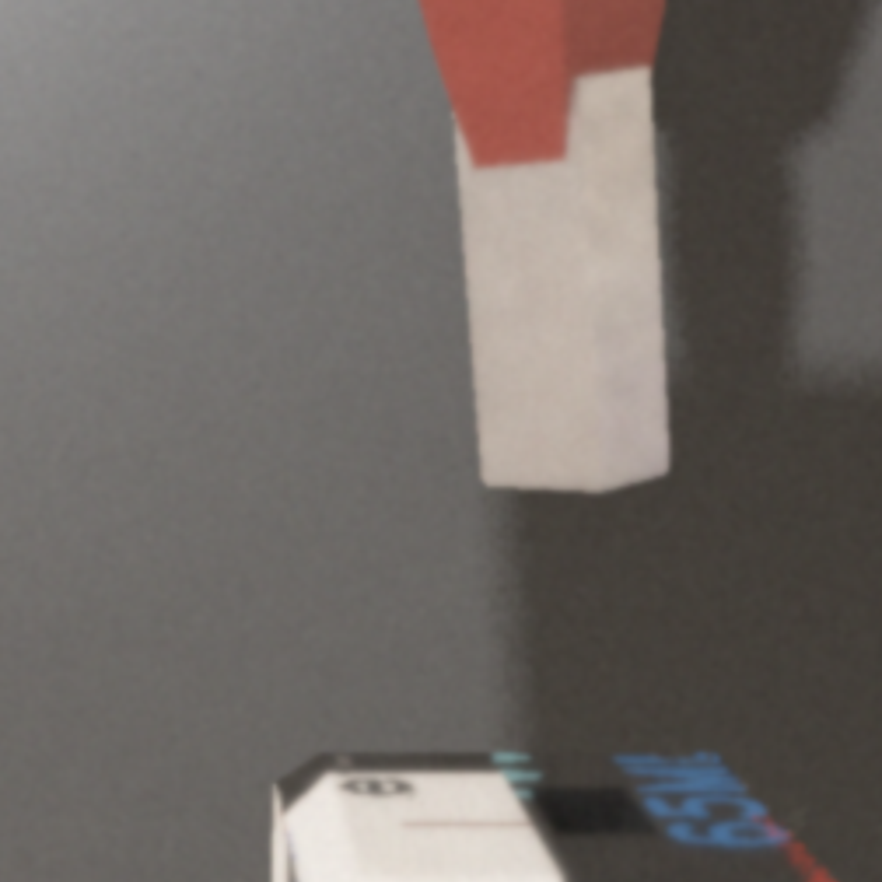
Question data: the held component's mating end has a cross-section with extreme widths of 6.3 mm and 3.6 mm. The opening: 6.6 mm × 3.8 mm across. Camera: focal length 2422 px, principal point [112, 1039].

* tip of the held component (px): [574, 480]
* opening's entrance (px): [591, 810]
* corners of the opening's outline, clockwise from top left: [527, 787], [625, 787], [660, 835], [555, 835]
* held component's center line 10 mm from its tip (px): [557, 207]
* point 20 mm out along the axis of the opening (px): [633, 254]
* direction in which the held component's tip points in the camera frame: [0.13, 0.93, 0.35]
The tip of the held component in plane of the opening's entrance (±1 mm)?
no
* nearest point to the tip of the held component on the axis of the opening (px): [614, 505]
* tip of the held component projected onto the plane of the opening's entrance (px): [555, 767]
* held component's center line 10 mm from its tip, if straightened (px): [593, 204]
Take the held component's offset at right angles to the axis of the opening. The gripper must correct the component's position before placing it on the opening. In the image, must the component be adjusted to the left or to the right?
To the right
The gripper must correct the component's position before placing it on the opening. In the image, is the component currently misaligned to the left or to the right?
To the left
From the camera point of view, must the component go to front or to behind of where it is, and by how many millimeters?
To front, 6.1 mm
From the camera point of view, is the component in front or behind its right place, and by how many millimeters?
Behind, 6.1 mm
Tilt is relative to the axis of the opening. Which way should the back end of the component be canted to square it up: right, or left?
It should be canted right.
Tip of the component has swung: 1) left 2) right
2
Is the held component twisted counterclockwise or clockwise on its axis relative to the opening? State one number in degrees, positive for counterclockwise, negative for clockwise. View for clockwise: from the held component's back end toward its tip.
36.1
